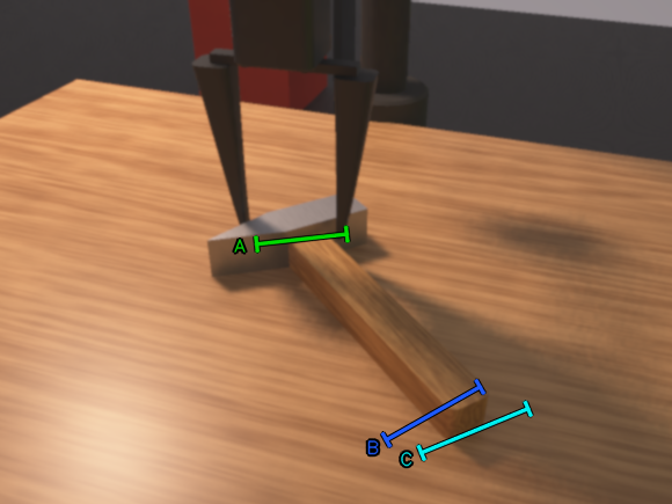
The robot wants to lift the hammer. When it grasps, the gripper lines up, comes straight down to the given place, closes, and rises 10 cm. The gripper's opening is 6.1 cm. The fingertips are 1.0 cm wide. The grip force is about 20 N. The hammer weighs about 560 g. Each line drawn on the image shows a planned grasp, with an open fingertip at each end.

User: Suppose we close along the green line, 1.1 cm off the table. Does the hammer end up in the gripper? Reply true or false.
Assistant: false
